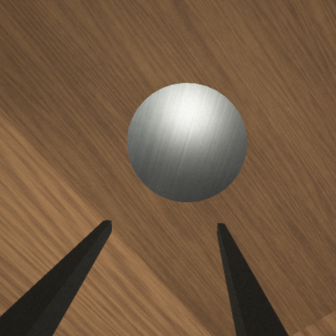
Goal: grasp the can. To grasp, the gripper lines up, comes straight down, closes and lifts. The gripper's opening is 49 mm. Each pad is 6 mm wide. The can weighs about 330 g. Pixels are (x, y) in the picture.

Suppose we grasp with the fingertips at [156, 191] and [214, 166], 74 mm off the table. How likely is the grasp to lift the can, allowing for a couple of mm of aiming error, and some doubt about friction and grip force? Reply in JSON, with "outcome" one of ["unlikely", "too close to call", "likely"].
{"outcome": "unlikely"}
